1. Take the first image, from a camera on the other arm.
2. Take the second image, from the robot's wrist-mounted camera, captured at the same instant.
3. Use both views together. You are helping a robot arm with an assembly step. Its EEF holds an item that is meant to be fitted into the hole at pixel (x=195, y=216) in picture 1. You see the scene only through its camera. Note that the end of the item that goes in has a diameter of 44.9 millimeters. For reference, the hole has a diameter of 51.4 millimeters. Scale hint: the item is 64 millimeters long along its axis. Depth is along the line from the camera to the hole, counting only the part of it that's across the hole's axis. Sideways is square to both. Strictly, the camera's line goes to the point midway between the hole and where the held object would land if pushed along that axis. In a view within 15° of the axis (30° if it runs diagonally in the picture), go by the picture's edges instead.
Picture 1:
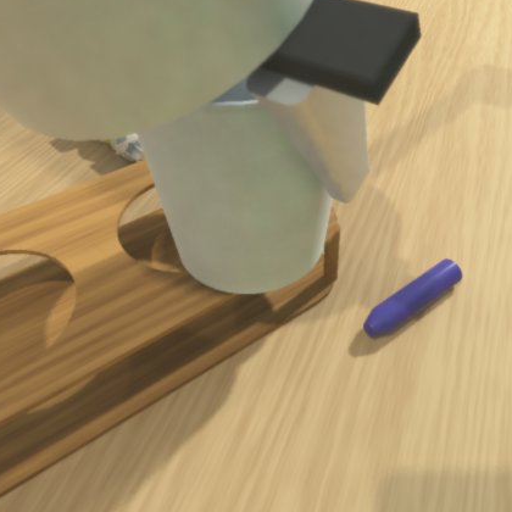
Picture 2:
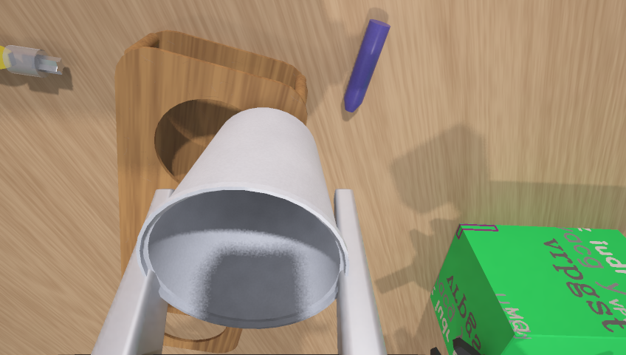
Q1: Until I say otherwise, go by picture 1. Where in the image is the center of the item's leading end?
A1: [251, 238]

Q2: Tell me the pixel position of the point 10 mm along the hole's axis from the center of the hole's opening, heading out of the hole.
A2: [191, 192]

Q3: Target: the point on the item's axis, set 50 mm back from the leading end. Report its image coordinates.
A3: [240, 93]

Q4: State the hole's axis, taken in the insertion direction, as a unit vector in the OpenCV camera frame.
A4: [0.02, 0.79, 0.62]

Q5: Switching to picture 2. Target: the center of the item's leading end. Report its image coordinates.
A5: [266, 154]

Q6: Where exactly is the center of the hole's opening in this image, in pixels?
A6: [213, 152]

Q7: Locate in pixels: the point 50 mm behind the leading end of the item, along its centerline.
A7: [251, 236]

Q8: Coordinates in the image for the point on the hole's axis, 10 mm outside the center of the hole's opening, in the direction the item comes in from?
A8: [207, 165]

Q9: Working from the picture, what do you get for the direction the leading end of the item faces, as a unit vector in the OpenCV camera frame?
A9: [0.00, -0.58, 0.81]

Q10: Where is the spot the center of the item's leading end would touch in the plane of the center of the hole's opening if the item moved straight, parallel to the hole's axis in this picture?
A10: [267, 151]

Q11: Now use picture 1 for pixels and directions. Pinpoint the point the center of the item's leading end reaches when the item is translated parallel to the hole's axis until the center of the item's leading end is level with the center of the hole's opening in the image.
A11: [251, 244]

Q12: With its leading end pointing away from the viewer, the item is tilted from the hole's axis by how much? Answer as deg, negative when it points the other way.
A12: 0

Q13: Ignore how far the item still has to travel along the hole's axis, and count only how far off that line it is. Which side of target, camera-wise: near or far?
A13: Near.

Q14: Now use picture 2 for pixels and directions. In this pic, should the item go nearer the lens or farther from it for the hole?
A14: Farther

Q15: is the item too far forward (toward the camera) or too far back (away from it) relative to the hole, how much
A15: too far forward, 9 mm
